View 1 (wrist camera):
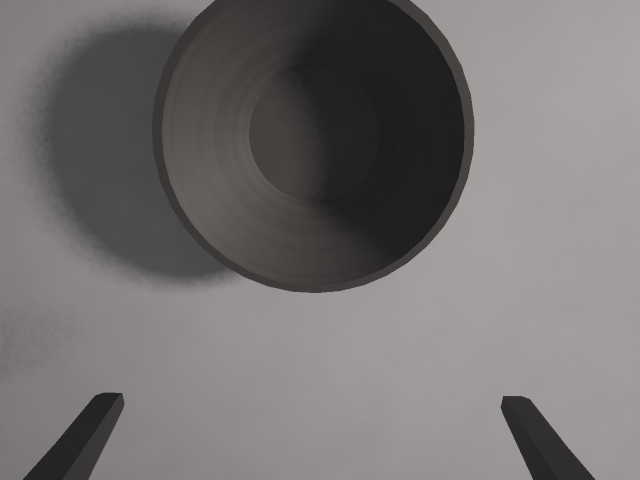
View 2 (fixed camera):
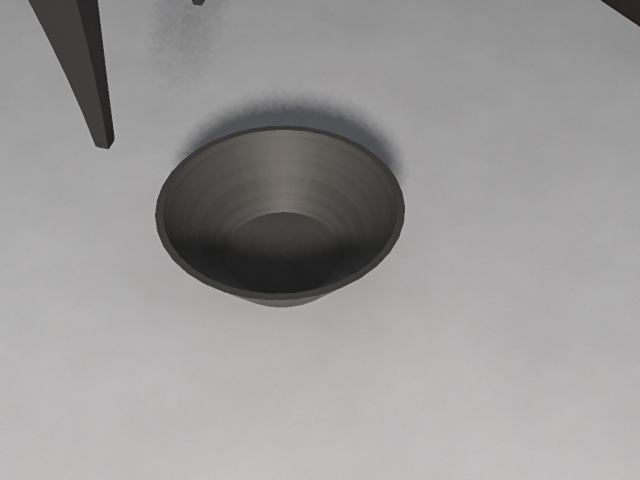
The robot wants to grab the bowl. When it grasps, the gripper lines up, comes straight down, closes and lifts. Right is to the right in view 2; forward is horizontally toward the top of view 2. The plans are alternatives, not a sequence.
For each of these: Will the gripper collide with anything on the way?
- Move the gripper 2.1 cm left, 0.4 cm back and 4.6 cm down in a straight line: No.
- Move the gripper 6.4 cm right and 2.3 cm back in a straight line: No.
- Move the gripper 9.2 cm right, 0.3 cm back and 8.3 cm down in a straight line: Yes.
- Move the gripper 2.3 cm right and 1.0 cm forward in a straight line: No.
